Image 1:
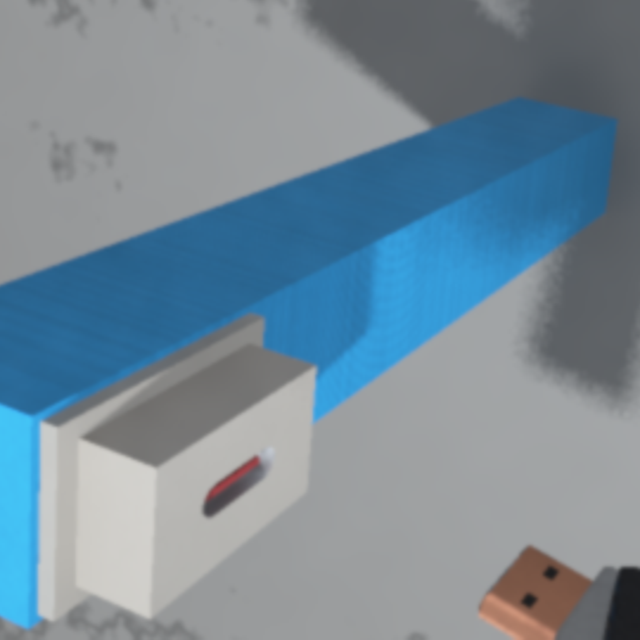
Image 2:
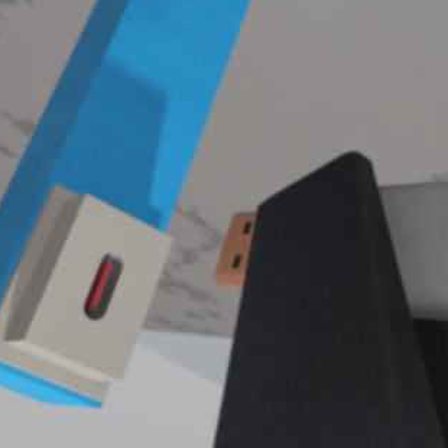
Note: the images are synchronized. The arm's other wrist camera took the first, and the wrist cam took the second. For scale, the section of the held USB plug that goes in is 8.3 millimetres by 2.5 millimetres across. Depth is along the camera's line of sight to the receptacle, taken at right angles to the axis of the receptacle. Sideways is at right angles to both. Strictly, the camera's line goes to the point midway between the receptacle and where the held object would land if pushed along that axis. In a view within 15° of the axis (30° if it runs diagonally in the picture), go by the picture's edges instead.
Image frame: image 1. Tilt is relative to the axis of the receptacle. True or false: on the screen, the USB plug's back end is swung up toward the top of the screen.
False

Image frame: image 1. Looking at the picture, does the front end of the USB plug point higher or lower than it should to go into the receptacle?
higher

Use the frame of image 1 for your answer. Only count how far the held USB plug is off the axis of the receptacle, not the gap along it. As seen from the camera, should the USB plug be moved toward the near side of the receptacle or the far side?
near

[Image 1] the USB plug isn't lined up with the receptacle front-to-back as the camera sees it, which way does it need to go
forward, toward the camera
